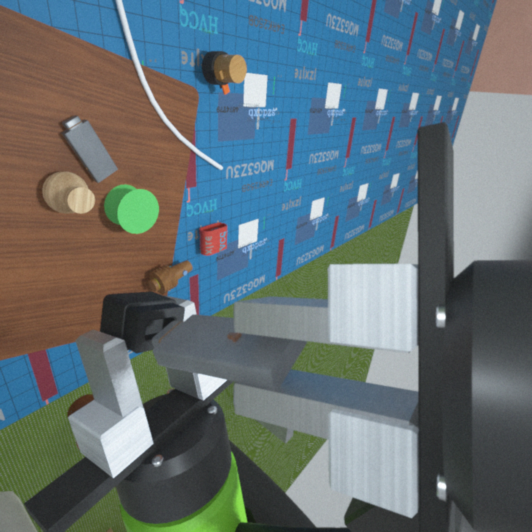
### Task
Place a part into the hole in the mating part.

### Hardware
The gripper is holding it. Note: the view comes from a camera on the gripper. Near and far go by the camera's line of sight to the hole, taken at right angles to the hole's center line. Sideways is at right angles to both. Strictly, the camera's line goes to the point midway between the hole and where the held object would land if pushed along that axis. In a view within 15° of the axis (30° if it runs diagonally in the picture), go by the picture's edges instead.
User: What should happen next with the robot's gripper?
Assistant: Tilt the part's rear end 11° toward the bottom of the picture, pivoting on its leading end. Roll it 27° clockwise, as seen from its rear end. Move the part 2.0 mm toward the top of the picture and 4.9 mm to the far side. Then slide it straight in.
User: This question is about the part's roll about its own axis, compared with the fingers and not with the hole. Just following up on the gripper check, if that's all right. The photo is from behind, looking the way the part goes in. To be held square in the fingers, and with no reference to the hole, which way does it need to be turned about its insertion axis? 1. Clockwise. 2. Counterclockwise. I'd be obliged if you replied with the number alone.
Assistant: 1
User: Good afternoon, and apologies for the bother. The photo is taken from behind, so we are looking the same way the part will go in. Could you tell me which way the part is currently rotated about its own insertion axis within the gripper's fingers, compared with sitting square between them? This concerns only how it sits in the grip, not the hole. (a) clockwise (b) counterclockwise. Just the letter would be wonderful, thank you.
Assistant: b
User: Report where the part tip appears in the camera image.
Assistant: (165, 336)
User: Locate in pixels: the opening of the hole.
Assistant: (161, 329)
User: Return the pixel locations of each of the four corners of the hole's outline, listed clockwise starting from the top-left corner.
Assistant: (147, 321), (176, 317), (173, 335), (145, 341)
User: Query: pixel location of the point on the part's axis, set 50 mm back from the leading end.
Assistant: (276, 353)
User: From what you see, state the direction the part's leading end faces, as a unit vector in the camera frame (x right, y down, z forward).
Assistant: [-0.85, 0.00, 0.53]
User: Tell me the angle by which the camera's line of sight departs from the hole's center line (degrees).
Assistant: 43°
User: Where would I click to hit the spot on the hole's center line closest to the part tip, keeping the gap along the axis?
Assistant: (176, 335)
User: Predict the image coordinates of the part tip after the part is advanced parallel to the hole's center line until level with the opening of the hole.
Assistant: (150, 329)
